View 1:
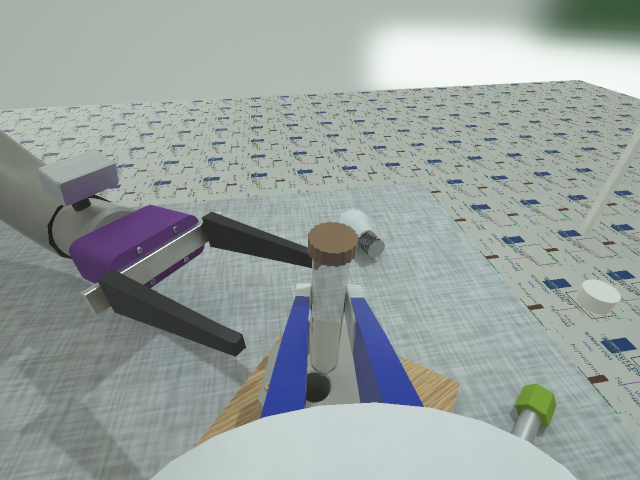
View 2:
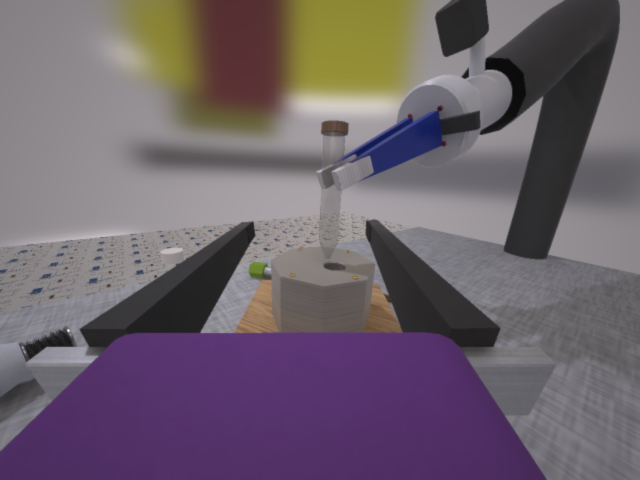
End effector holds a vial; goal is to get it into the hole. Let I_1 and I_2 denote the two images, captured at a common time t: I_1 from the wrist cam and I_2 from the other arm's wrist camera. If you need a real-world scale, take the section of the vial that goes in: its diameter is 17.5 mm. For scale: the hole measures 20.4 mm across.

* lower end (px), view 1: (322, 373)

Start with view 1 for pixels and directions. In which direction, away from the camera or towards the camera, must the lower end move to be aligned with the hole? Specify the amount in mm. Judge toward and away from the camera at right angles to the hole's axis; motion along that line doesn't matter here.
towards, 5 mm

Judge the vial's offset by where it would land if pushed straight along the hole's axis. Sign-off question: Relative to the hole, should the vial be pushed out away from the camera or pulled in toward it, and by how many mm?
In toward the camera, 5 mm
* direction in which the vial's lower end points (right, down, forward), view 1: [-0.03, 0.77, 0.64]
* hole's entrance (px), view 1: (314, 385)
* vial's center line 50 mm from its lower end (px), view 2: (330, 203)

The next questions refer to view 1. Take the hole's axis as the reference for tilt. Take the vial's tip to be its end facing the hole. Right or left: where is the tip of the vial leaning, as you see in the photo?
left

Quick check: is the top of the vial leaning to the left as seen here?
No.

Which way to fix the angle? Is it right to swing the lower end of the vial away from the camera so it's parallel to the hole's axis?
no

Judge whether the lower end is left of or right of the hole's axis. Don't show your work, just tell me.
right

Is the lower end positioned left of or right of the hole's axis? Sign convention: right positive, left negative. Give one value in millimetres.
5
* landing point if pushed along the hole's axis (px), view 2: (327, 264)
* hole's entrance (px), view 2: (334, 265)
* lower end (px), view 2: (327, 258)
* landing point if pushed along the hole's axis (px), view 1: (323, 378)
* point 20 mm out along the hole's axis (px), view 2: (336, 245)
